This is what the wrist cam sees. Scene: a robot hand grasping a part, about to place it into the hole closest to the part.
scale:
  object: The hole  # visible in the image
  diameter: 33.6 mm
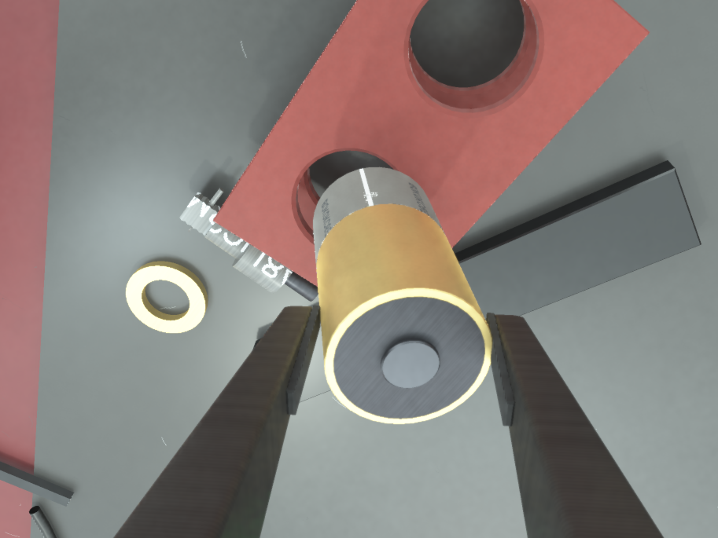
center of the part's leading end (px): [372, 223]
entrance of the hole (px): [351, 205]
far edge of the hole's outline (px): [343, 254]
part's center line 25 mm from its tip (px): [385, 268]
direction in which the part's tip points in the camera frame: [-0.11, -0.50, 0.86]
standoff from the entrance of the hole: 14.6 mm
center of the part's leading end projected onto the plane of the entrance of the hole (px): [376, 201]
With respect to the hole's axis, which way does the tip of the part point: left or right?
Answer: left
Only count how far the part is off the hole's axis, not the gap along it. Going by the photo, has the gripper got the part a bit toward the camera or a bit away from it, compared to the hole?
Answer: A bit toward the camera, 2.9 mm.
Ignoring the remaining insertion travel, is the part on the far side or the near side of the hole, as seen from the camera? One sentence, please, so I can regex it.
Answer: It is on the near side.
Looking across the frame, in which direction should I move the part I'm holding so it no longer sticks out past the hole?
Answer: To the left.
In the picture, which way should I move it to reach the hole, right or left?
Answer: left
